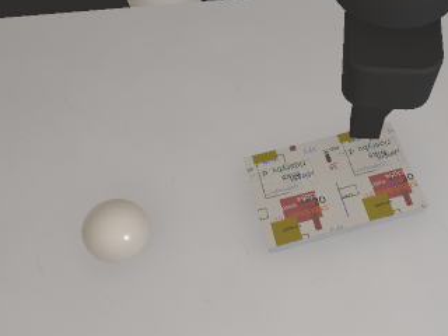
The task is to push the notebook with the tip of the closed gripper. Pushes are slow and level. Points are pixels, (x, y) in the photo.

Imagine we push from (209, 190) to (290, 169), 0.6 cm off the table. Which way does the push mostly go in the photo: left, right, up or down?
right

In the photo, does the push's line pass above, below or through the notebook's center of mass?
Above it

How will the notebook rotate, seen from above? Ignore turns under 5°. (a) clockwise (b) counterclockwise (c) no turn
a
